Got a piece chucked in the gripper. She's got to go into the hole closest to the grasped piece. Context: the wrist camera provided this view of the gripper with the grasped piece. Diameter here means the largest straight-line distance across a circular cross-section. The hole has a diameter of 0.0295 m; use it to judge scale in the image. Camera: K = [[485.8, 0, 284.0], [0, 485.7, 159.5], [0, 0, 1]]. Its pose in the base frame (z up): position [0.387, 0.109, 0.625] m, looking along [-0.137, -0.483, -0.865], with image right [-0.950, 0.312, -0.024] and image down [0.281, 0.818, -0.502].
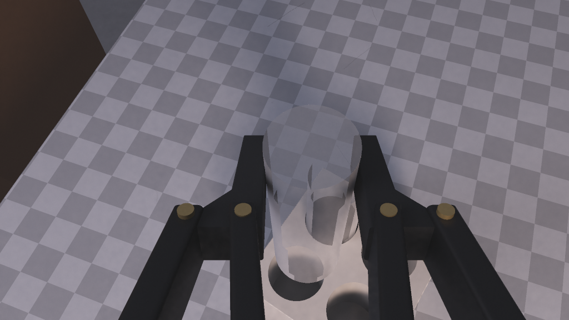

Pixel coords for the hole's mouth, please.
[296, 272]
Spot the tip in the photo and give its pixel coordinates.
[306, 252]
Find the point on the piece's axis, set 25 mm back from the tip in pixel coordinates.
[307, 230]
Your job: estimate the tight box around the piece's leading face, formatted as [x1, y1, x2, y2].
[278, 225, 335, 280]
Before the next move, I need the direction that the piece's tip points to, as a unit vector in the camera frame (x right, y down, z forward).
[0.02, 0.50, 0.86]
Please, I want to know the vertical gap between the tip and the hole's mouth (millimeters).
42 mm
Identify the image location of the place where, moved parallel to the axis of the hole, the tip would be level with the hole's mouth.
[305, 279]
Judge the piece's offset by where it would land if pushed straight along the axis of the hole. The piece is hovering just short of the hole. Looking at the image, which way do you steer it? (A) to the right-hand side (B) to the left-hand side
B
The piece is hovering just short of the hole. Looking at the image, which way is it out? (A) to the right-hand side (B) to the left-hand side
A
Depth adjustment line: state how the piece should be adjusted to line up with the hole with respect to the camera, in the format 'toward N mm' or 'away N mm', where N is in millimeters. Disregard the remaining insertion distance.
away 4 mm
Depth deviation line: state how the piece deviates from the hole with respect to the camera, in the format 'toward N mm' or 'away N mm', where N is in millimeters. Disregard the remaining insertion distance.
toward 4 mm
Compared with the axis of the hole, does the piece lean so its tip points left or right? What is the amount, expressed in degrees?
0.0°
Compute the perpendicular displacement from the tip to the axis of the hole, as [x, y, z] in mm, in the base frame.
[3.4, -5.1, 0.0]
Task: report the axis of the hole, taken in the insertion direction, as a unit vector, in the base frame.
[0.00, 0.00, -1.00]
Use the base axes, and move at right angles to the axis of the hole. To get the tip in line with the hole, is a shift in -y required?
yes
